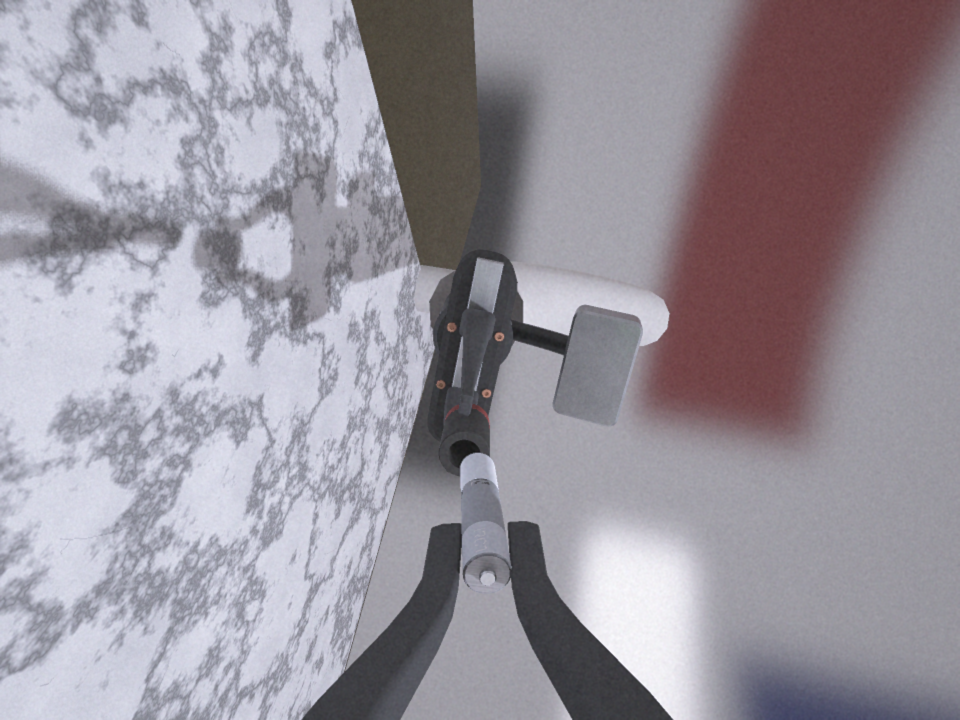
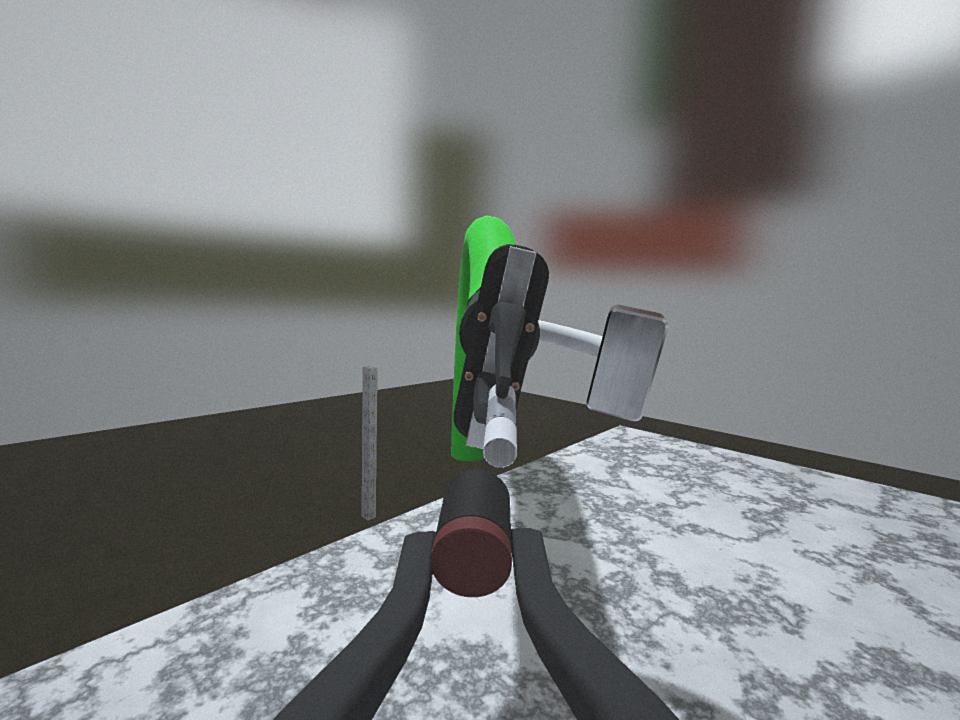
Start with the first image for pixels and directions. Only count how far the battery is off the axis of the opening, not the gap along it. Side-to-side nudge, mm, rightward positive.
-4.6 mm

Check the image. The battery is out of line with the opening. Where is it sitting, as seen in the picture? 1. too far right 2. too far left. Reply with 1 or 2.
1

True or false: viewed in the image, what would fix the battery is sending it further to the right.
False

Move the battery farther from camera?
Yes

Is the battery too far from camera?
No

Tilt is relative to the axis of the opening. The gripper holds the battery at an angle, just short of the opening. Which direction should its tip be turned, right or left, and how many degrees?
Right, 3.9 degrees

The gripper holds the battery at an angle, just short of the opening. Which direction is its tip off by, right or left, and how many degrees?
Left, 3.9 degrees
